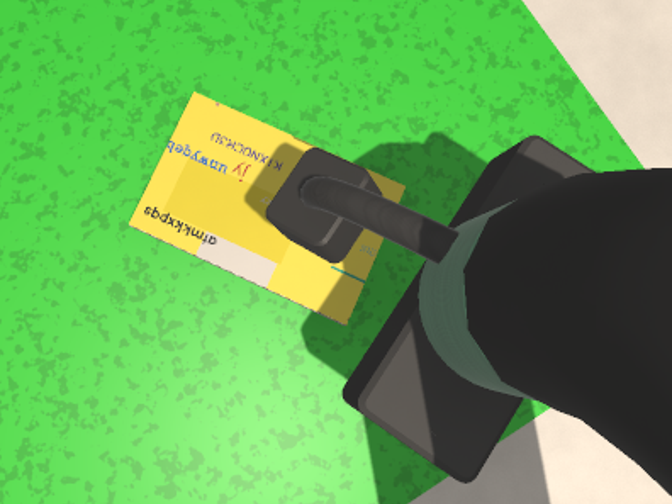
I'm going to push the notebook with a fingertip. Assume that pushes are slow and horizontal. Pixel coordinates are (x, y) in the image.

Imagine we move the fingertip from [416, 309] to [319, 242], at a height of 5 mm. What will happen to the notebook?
It slides along with almost no turn.
